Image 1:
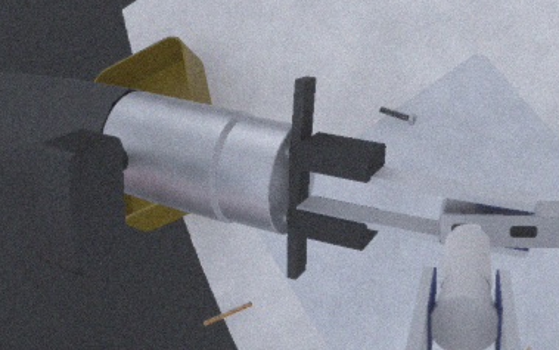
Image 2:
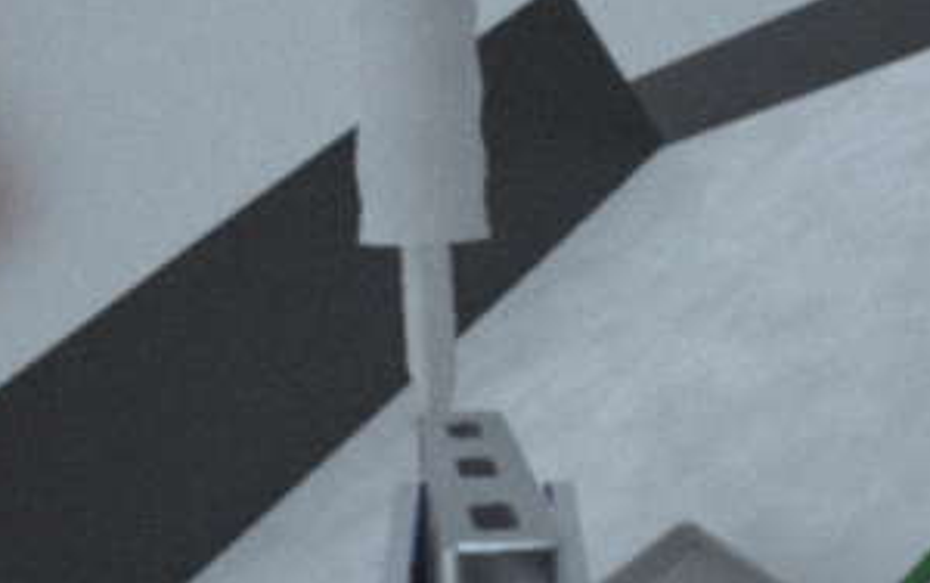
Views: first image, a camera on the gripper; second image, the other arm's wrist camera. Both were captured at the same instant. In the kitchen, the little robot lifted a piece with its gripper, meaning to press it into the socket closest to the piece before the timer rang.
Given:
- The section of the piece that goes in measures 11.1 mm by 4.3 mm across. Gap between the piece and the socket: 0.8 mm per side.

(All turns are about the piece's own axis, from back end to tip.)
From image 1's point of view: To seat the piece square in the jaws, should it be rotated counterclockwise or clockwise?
clockwise
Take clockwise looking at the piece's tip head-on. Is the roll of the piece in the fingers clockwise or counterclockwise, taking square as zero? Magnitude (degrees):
clockwise, 9 degrees
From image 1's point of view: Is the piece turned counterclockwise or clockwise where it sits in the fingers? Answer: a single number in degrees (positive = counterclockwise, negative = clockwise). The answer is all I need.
9
